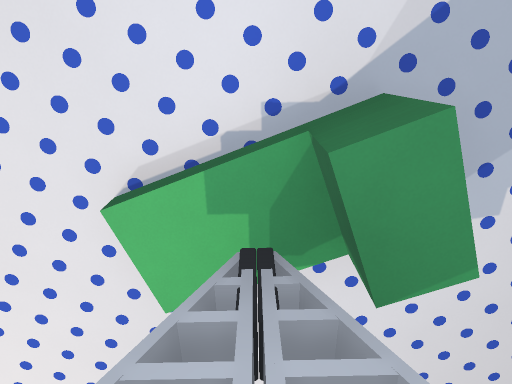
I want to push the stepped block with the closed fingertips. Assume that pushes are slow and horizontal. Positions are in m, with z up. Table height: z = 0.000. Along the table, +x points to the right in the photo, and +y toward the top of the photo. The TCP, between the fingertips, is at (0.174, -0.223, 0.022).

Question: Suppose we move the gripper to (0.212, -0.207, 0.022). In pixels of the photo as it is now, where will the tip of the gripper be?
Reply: (381, 227)

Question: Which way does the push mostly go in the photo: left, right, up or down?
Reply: right

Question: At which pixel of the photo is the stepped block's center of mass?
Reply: (306, 208)

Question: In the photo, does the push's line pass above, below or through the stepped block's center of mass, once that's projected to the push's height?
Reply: Below it

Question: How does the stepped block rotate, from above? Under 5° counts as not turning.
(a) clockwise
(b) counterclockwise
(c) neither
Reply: b
